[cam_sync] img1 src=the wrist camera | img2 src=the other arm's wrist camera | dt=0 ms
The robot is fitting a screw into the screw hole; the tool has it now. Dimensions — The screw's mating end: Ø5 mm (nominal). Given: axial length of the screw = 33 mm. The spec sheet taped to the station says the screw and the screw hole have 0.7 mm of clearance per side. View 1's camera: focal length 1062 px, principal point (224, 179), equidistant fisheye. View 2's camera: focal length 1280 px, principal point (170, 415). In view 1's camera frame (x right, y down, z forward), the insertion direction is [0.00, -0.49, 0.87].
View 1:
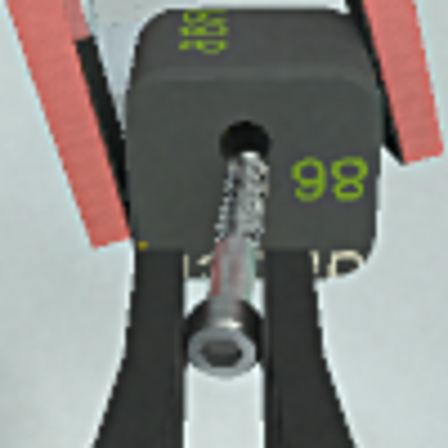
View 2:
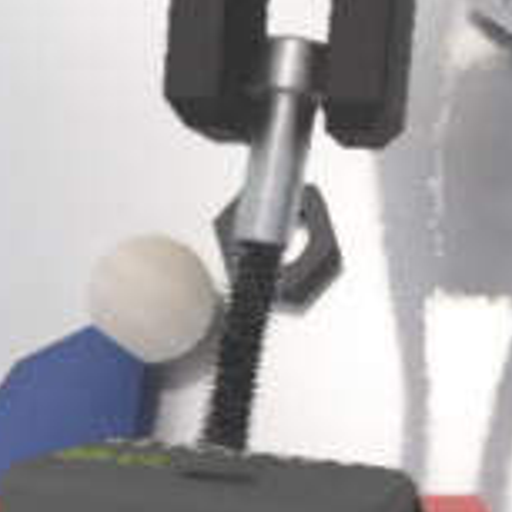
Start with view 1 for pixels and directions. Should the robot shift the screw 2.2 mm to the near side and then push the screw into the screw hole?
Not yet. Tilt the screw's back end 6 degrees right and 4 degrees to the near side, pivoting on its tip. Then make that move, and slide it straight in.
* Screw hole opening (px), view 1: (244, 144)
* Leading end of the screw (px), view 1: (248, 168)
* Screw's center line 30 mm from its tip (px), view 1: (224, 330)
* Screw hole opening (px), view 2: (219, 477)
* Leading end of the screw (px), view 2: (222, 448)
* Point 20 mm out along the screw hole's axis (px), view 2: (238, 228)
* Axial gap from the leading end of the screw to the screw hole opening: 2.1 mm
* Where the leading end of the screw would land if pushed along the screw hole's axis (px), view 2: (220, 473)
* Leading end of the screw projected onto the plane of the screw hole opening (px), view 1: (248, 160)
